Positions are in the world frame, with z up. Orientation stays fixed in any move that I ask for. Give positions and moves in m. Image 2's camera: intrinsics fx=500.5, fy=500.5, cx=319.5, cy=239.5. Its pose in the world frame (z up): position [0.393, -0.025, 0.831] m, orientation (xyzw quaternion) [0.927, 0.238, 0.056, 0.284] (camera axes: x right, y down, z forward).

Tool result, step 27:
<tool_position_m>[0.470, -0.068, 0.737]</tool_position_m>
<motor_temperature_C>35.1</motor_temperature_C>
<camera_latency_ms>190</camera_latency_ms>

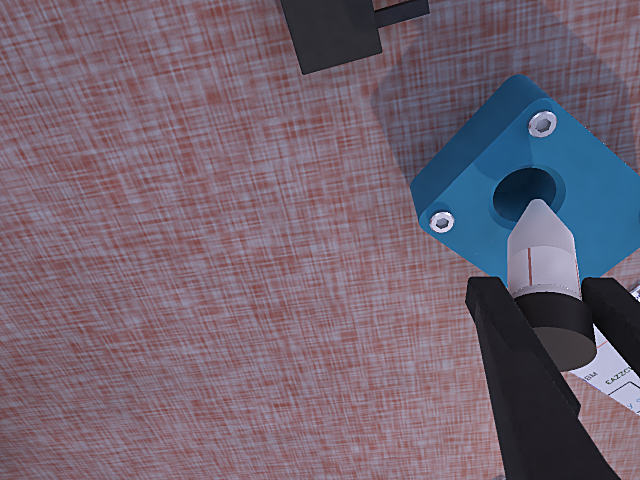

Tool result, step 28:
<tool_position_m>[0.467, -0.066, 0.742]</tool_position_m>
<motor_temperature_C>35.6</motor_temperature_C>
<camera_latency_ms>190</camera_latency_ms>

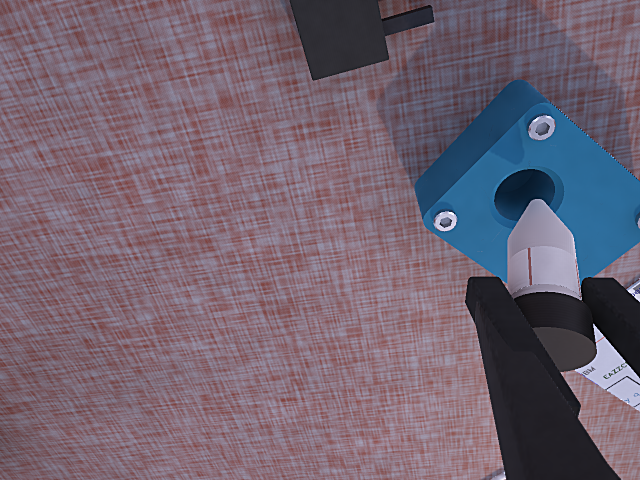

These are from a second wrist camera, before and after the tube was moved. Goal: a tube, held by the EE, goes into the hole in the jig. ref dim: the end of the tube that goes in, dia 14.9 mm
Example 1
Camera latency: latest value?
190 ms
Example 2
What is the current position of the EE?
[0.467, -0.066, 0.742]
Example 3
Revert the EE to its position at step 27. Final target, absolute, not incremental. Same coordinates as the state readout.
[0.470, -0.068, 0.737]
